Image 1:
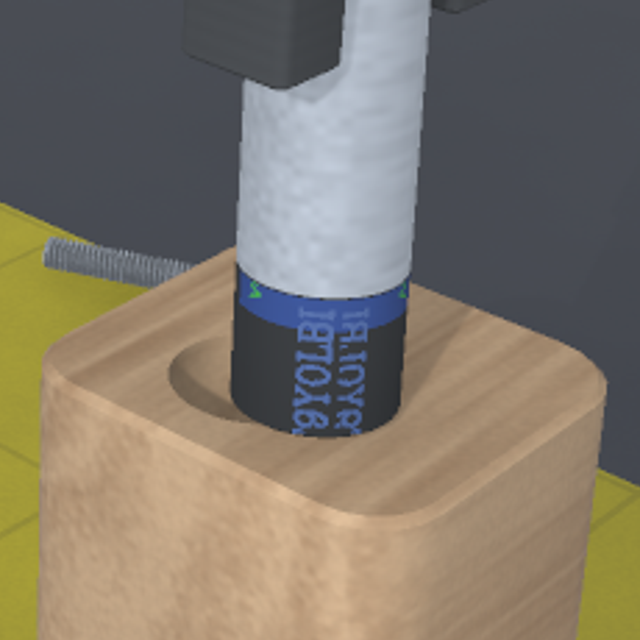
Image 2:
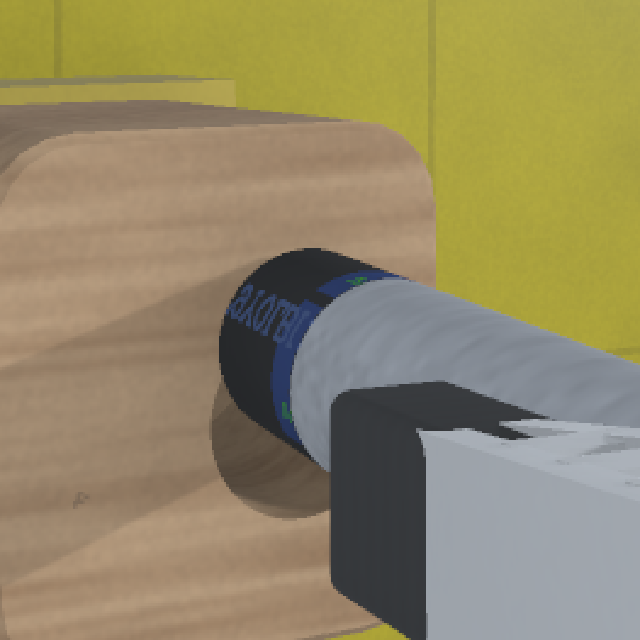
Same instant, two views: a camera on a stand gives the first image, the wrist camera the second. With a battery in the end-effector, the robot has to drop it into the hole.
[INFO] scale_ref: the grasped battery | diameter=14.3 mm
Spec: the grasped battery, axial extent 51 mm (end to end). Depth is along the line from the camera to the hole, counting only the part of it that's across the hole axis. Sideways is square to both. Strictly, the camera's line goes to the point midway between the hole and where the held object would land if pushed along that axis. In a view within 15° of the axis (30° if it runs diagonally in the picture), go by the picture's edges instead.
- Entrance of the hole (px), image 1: (256, 377)
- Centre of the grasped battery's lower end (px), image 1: (314, 399)
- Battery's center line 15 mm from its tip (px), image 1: (324, 237)
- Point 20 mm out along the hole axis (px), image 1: (267, 169)
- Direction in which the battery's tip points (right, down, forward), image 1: [0.00, 0.94, 0.34]
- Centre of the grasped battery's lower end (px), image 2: (303, 340)
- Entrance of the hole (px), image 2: (301, 419)
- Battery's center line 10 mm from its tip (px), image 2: (365, 372)
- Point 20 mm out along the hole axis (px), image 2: (445, 492)
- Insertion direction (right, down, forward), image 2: [-0.38, -0.02, 0.92]
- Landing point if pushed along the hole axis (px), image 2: (300, 339)
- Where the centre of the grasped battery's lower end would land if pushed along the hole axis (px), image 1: (314, 404)
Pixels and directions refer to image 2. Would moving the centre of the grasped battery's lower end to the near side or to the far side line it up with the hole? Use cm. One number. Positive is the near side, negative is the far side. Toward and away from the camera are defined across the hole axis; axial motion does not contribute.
-0.28
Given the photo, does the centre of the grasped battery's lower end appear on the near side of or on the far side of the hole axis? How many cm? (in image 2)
0.28 cm to the near side
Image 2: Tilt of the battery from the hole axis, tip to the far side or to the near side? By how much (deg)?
1° to the far side
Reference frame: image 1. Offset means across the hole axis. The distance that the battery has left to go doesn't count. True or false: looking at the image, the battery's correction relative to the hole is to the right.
False
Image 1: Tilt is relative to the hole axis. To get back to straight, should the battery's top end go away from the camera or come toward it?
Toward
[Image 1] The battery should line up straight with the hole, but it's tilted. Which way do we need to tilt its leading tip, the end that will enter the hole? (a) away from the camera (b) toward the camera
a
